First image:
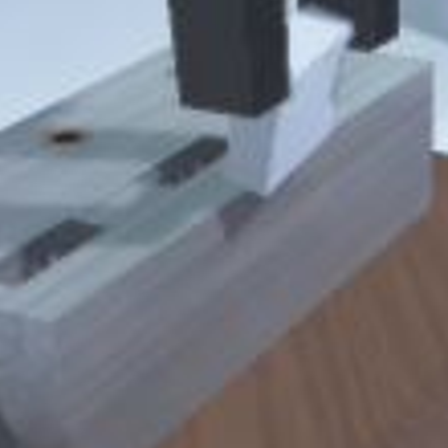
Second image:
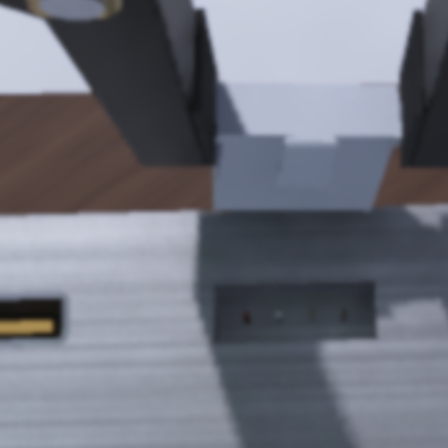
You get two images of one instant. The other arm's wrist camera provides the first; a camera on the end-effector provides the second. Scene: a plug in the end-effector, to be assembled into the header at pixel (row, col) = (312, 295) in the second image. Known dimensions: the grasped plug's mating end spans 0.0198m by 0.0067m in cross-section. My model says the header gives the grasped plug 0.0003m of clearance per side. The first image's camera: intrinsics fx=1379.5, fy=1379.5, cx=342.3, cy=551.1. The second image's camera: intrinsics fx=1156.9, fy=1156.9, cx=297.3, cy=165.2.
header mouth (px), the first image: [189, 160]
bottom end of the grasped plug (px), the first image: [278, 155]
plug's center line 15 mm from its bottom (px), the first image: [293, 62]
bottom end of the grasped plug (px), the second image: [291, 188]
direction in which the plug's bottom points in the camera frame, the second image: [-0.12, 0.53, 0.84]
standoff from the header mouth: 3.1 mm
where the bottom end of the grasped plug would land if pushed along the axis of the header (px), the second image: [291, 194]
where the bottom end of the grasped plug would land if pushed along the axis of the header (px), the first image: [279, 176]

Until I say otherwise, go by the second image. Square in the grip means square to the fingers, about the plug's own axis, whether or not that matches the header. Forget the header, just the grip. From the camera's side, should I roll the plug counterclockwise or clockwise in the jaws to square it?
clockwise

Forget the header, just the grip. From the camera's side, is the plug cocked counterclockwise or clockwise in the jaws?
counterclockwise

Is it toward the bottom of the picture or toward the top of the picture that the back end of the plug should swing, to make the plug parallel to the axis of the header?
down

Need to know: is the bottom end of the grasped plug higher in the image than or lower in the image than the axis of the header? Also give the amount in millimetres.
higher, 15.3 mm

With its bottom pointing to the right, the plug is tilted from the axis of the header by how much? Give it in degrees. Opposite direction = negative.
-7

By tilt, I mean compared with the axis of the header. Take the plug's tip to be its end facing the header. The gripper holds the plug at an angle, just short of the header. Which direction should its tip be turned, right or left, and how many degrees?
Right, 7 degrees

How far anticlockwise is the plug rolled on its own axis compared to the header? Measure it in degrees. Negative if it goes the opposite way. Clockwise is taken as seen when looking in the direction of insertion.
1

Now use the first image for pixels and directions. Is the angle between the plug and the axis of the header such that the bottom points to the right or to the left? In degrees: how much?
left, 9 degrees
